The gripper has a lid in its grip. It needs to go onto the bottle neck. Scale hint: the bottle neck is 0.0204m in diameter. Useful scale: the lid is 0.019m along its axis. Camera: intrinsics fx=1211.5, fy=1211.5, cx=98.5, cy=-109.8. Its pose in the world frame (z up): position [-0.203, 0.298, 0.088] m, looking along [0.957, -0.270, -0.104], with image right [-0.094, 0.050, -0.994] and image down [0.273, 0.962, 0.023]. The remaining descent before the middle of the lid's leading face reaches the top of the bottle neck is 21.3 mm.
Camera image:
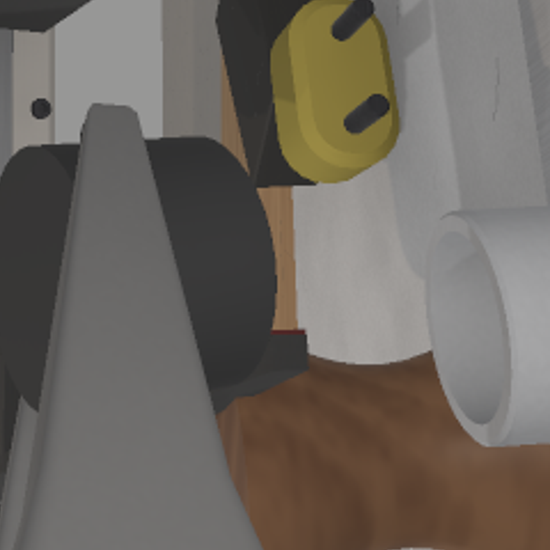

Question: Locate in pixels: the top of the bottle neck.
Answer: (464, 325)
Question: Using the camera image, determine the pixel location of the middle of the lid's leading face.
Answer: (207, 258)
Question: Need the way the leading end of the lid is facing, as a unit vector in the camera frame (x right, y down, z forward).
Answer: [0.89, 0.04, 0.46]
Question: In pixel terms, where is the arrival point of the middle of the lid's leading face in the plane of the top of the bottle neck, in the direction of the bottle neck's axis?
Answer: (410, 247)
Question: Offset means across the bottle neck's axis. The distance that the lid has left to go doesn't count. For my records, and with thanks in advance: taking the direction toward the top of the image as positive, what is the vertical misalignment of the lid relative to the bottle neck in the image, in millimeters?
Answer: +7 mm
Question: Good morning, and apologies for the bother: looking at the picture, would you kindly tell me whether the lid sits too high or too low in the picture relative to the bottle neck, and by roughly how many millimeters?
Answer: Too high, by 7 mm
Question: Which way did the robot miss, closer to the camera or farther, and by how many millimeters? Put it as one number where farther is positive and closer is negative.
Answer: +12 mm
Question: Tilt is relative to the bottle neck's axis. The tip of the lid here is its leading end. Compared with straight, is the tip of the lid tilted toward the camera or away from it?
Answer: The tip is tilted 22° away from the camera.
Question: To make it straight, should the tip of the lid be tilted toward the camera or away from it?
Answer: The tip should be tilted 22° toward the camera.
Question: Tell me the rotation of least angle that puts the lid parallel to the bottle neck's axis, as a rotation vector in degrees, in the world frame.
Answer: [2, 22, 0]
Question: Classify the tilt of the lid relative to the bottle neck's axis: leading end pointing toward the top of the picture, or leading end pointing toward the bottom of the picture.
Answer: up
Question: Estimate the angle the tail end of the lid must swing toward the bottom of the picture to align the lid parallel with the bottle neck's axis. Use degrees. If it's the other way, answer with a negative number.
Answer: -3
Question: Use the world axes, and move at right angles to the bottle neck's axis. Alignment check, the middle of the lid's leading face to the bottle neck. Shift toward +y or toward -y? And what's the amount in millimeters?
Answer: +y, 7 mm
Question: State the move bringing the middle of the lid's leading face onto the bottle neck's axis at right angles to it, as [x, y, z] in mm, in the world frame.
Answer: [-12.2, 6.8, 0.0]
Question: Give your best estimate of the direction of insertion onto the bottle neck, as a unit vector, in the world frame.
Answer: [0.00, 0.00, -1.00]
